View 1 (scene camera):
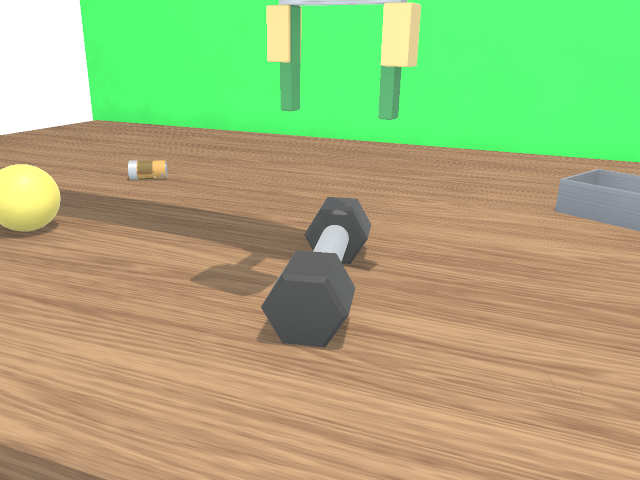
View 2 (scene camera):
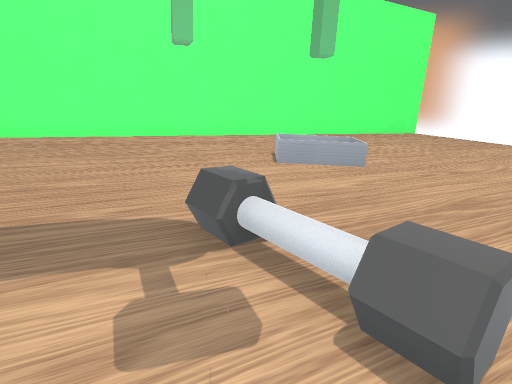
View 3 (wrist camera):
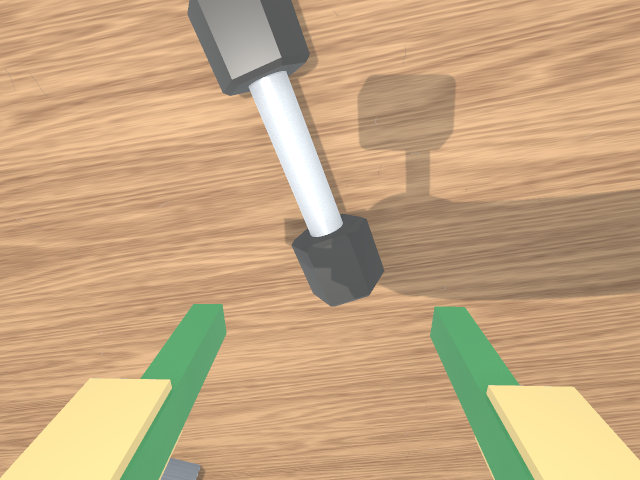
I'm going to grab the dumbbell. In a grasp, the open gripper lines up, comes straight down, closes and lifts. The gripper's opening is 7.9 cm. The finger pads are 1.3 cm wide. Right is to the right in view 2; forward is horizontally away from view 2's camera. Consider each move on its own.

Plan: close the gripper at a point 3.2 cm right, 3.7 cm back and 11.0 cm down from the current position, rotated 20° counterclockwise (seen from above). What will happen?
It's held firmly, and lifts cleanly.

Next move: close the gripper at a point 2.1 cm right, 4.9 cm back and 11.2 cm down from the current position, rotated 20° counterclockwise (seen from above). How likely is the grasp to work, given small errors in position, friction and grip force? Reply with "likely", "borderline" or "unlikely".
likely

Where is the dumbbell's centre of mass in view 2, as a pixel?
(302, 236)

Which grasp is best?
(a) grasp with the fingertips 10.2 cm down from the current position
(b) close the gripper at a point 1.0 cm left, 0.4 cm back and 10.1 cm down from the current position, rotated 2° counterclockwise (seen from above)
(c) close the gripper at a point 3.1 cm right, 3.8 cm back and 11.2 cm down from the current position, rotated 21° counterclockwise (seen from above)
(c)

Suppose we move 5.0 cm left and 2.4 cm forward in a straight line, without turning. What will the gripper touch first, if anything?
Nothing
